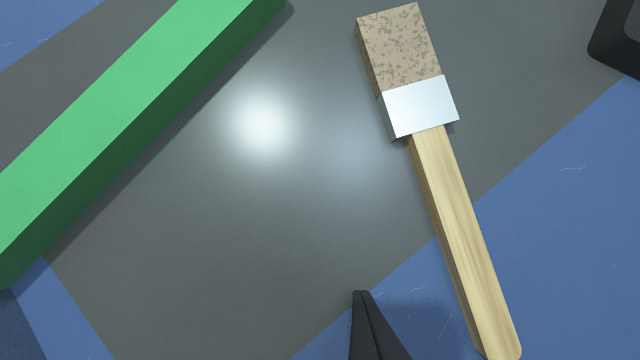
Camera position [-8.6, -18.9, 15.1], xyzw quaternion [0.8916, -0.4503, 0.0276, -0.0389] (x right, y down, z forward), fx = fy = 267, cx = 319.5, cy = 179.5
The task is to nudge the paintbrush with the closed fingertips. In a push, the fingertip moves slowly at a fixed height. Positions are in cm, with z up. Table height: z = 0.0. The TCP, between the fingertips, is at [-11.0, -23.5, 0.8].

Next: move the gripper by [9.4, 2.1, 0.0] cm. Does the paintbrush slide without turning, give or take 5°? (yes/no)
yes

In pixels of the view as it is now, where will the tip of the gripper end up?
[427, 129]
